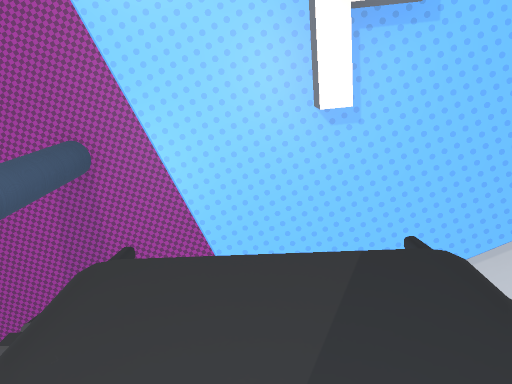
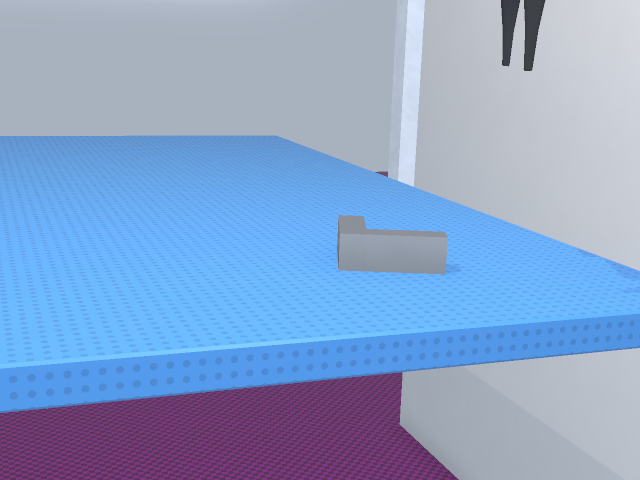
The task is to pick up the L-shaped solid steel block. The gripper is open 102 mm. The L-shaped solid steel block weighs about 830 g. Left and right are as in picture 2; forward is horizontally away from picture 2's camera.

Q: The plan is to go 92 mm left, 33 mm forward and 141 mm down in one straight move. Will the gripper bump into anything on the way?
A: No
